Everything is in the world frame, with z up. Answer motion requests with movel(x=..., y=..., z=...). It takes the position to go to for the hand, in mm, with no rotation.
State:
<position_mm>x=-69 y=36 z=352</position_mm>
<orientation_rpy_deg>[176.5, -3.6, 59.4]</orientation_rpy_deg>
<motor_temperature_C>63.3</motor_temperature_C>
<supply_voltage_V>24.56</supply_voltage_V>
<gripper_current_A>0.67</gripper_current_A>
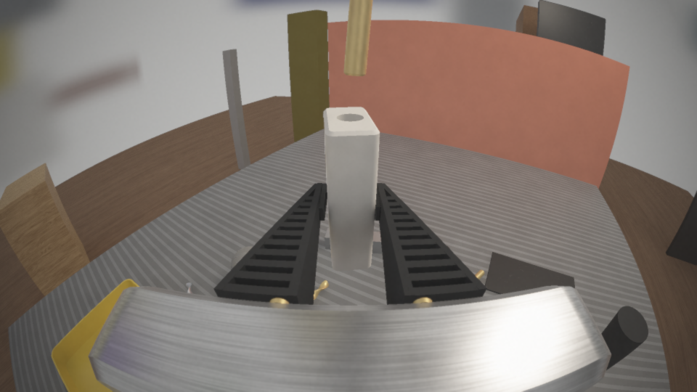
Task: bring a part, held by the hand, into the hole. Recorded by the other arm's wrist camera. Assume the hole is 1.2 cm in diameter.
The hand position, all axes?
x=-69 y=36 z=352
